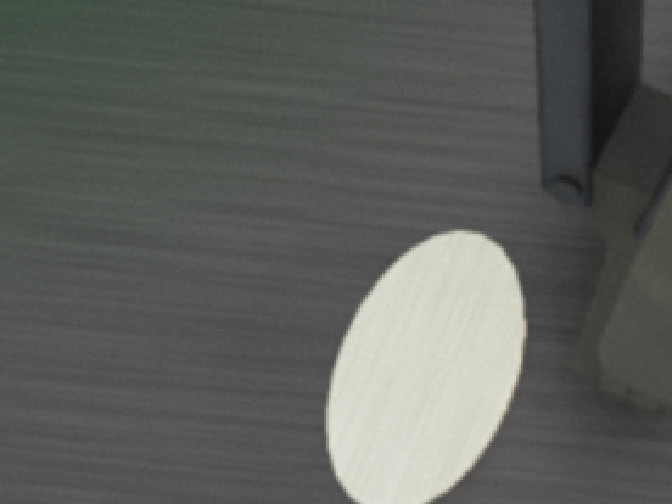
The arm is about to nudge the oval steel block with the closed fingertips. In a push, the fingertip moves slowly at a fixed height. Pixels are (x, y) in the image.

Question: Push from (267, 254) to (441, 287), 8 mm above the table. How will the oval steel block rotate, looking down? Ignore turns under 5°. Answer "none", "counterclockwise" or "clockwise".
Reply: clockwise

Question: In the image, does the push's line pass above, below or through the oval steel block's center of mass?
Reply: Above it

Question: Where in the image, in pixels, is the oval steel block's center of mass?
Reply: (427, 372)

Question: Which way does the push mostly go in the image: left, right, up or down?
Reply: right
